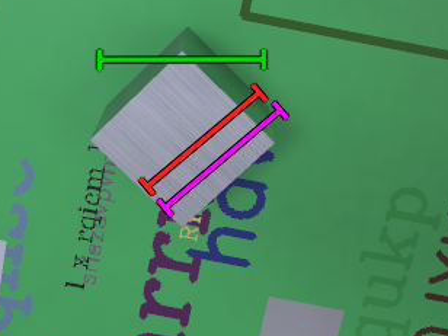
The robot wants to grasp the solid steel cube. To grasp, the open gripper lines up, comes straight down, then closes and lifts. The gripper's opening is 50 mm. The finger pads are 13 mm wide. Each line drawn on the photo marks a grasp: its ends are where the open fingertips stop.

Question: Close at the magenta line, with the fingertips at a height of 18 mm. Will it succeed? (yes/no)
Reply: yes
